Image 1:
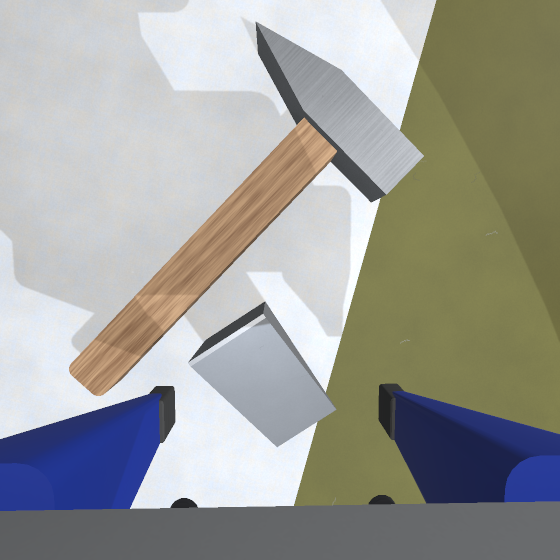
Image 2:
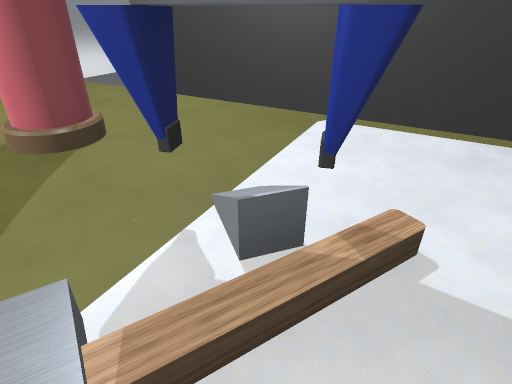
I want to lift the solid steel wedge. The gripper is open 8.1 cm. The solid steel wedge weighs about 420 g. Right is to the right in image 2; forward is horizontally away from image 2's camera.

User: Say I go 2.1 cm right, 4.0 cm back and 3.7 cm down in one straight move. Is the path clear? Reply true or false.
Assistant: false
